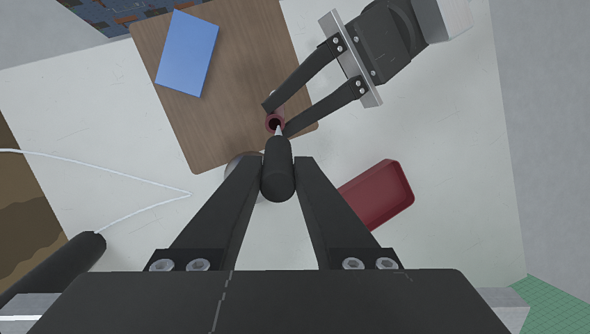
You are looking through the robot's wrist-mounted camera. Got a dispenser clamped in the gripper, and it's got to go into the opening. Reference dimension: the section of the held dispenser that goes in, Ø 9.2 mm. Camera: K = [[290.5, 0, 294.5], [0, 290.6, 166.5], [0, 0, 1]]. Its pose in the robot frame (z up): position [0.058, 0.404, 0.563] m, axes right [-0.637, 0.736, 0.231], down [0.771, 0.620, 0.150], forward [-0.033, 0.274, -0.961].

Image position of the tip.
[278, 126]

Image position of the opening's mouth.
[274, 124]

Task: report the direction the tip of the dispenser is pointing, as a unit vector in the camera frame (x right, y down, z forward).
[-0.05, -0.38, 0.93]

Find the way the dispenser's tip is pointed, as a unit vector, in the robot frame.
[-0.29, -0.02, -0.96]

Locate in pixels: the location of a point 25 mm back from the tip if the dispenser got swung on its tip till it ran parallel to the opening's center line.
[278, 134]

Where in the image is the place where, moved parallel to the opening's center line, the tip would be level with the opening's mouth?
[278, 124]

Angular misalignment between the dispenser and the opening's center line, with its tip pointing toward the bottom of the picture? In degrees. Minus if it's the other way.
-1

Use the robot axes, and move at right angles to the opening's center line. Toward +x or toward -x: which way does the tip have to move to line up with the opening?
+x

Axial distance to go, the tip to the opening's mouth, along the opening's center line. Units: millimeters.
Can't tell exactly when looking along the axis: roughly 0 to 23 mm. A side view would help.

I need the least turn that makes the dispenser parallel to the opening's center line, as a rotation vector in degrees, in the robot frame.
[1, -1, 0]

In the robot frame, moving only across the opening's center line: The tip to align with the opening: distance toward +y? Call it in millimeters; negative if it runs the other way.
-2.5

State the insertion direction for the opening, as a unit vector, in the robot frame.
[-0.27, 0.00, -0.96]
